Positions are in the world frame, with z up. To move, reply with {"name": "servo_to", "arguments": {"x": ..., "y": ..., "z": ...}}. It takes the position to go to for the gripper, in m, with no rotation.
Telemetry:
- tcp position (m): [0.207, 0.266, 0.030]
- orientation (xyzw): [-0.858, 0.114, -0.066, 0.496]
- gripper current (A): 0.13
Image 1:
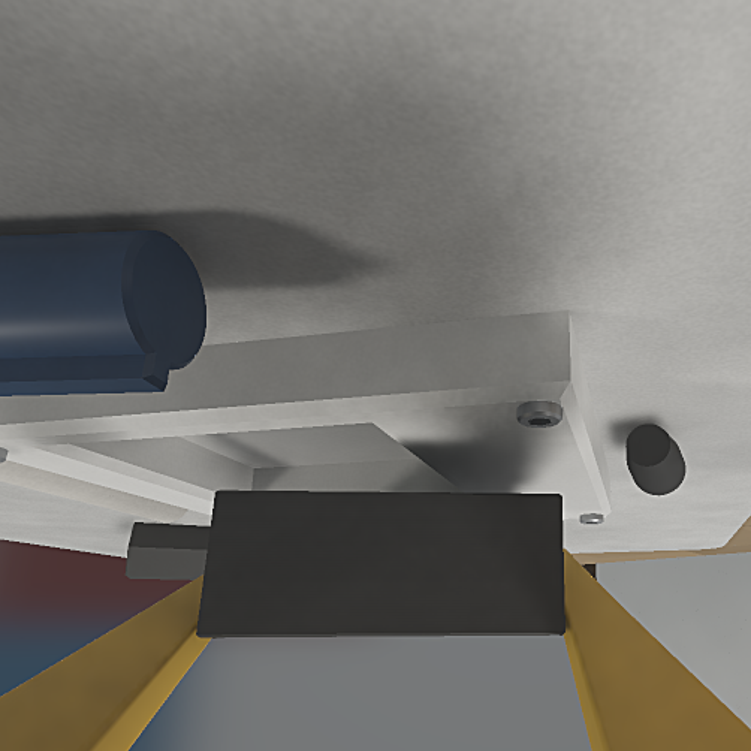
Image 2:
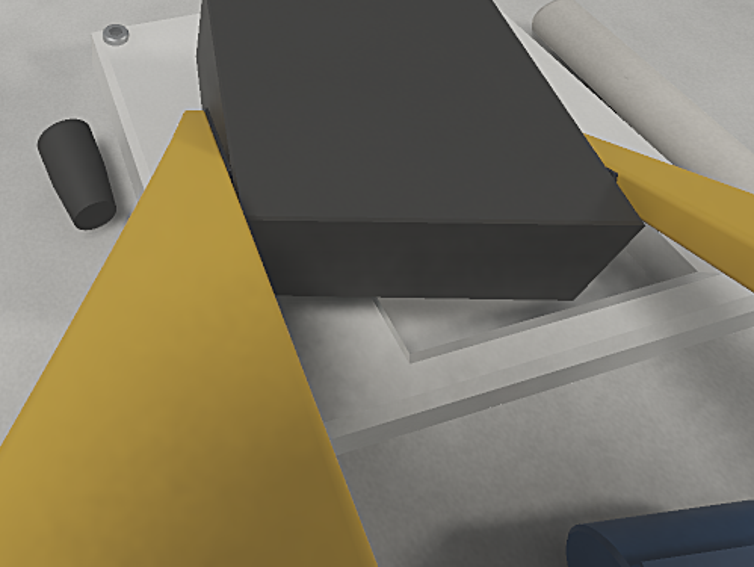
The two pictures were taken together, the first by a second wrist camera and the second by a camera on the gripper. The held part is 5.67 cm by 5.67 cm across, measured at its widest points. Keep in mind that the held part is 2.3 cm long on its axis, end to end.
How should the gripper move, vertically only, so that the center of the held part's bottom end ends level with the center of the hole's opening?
{"name": "servo_to", "arguments": {"x": 0.207, "y": 0.266, "z": 0.020}}
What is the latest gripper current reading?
0.13 A
